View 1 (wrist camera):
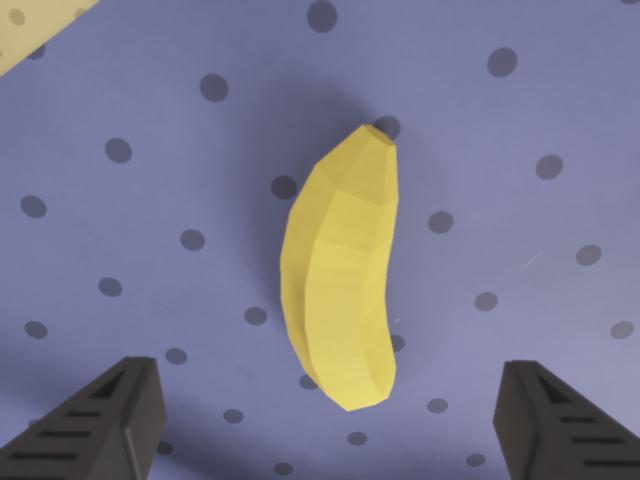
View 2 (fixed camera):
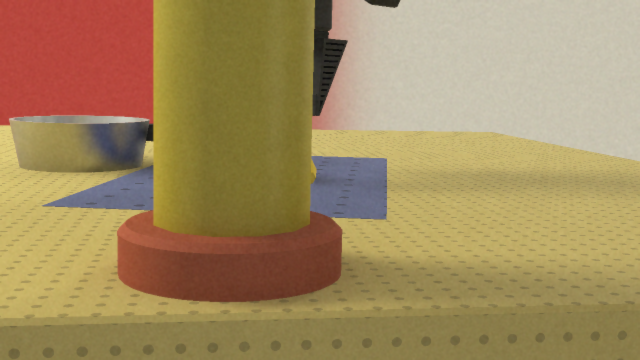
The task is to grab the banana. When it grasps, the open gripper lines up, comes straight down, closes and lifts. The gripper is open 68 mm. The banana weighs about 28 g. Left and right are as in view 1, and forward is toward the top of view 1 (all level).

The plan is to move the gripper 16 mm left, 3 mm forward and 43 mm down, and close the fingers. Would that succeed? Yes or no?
Yes
